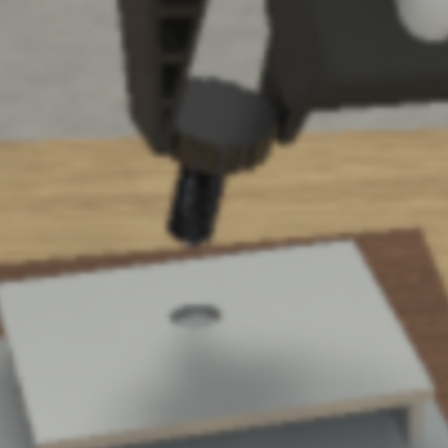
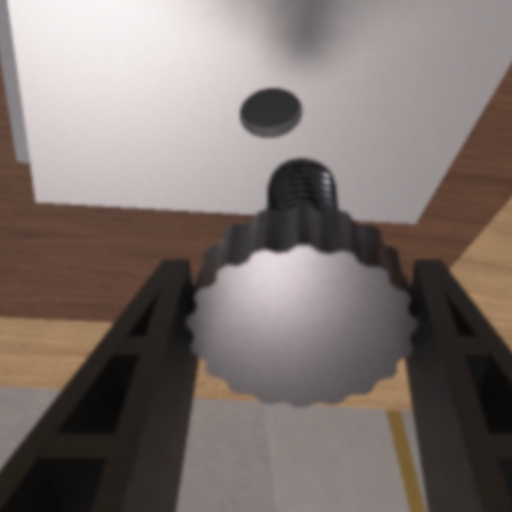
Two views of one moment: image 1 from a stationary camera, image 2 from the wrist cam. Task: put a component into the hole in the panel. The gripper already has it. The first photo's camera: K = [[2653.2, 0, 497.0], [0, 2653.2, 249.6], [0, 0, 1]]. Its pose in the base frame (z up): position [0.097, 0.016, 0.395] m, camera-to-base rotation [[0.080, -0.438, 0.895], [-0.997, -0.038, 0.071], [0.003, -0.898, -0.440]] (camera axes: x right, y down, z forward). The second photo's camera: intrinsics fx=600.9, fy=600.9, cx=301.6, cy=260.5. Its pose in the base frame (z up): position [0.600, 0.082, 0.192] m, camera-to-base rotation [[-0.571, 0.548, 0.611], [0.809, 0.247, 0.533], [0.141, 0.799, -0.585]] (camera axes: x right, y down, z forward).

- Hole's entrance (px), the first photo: (195, 316)
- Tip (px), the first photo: (189, 232)
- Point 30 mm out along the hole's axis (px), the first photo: (189, 204)
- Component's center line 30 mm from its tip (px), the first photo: (213, 128)
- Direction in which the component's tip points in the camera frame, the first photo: [-0.25, 0.80, 0.55]
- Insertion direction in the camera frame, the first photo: [0.00, 0.90, 0.44]
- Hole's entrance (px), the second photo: (271, 114)
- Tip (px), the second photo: (302, 186)
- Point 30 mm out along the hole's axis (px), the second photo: (290, 228)
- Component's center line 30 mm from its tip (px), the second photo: (302, 308)
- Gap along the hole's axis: 25.3 mm
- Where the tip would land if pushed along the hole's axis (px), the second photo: (283, 92)
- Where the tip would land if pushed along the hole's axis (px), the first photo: (194, 327)

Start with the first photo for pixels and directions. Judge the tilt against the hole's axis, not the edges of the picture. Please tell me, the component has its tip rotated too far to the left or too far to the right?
Too far to the left.

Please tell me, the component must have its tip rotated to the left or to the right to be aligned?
To the right.

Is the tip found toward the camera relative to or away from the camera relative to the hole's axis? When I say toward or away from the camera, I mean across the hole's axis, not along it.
Toward

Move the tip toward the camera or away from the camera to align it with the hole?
Away

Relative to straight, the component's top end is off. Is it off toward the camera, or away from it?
toward
